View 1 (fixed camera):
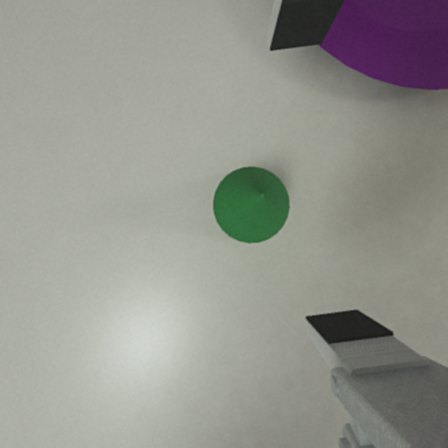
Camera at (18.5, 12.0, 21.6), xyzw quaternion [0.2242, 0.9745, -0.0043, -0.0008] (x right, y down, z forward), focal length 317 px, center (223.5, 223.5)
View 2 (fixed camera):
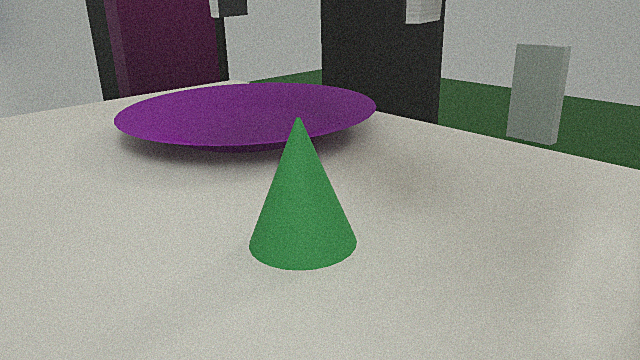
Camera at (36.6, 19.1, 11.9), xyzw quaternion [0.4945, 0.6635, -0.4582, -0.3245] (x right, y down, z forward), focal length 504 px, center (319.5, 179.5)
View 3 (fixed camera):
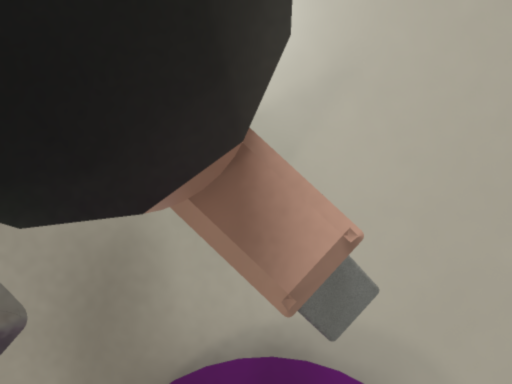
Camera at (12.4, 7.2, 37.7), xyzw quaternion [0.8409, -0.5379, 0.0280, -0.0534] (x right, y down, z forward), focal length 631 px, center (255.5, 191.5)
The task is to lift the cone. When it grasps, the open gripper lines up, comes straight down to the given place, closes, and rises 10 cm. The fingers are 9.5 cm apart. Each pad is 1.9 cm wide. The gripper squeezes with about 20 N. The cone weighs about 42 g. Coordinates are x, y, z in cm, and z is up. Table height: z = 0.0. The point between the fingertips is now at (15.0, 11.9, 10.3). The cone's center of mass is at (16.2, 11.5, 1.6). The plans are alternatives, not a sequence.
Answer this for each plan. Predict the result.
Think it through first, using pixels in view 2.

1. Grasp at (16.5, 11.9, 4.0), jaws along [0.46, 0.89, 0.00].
Open fingertips: (241, 145) and (389, 194)
Their height above the table: 4.0 cm
Way in: clear.
The fingers overlap it by 2.2 cm from their tips.
Width at the pads: 1.9 cm
Once gripped, the pads press on it about 20° from head-on.
Weight: about 42 g
Center of mass: (301, 211), 0.0 cm horizontally from the middle of where it's gripped
The pads can hold that.
Answer: It's held firmly, and lifts cleanly.

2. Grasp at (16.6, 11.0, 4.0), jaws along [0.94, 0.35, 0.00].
Open fingertips: (287, 135) and (286, 209)
Their height above the table: 4.0 cm
Way in: clear.
The fingers overlap it by 2.2 cm from their tips.
Width at the pads: 1.9 cm
Once gripped, the pads press on it about 20° from head-on.
Weight: about 42 g
Center of mass: (301, 211), 0.2 cm horizontally from the middle of where it's gripped
The pads can hold that.
Answer: It's held firmly, and lifts cleanly.

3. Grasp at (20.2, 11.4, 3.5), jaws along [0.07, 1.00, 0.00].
Open fingertips: (165, 195) and (382, 228)
Their height above the table: 3.5 cm
Way in: clear.
Between the pads: nothing. They close 1.8 cm to the side of it.
Answer: The fingers miss it, and close on air.

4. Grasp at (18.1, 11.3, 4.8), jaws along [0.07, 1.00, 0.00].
Open fingertips: (185, 149) and (389, 172)
Their height above the table: 4.8 cm
Way in: clear.
Between the pads: nothing. They close 0.3 cm to the side of it.
Answer: The fingers miss it, and close on air.

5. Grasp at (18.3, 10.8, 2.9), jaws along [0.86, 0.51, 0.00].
Open fingertips: (256, 166) and (288, 256)
Their height above the table: 2.9 cm
Way in: clear.
The fingers overlap it by 1.7 cm from their tips.
They meet a corner or a slope.
That's too steep for friction to hold.
Answer: It slips out as the fingers close.

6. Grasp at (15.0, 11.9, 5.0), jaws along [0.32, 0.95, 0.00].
Open fingertips: (243, 122) and (407, 153)
Their height above the table: 5.0 cm
Way in: clear.
The fingers overlap it by 0.4 cm from their tips.
They meet a corner or a slope.
That's too steep for friction to hold.
Answer: It slips out as the fingers close.

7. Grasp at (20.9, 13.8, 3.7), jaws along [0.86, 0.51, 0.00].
Open fingertips: (292, 173) and (353, 289)
Their height above the table: 3.7 cm
Way in: a finger hits the cone at (298, 119).
Answer: A finger hits the cone on the way in.

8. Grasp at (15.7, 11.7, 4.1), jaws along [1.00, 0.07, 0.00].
Open fingertips: (276, 200) and (329, 131)
Their height above the table: 4.1 cm
Way in: clear.
The fingers overlap it by 2.1 cm from their tips.
Width at the pads: 1.8 cm
Once gripped, the pads press on it about 20° from head-on.
Weight: about 42 g
Center of mass: (301, 211), 0.1 cm horizontally from the middle of where it's gripped
The pads can hold that.
Answer: It's held firmly, and lifts cleanly.
